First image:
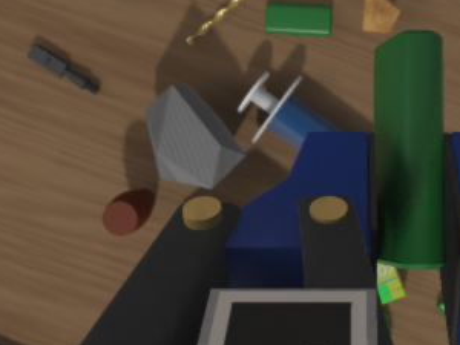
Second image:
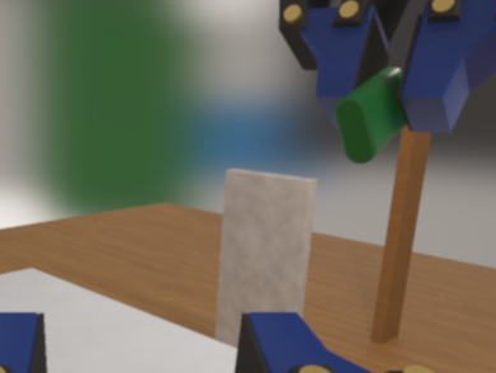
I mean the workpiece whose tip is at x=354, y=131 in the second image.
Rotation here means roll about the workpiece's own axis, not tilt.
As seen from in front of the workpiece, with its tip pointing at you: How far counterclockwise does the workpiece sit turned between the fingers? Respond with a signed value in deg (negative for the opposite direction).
+18
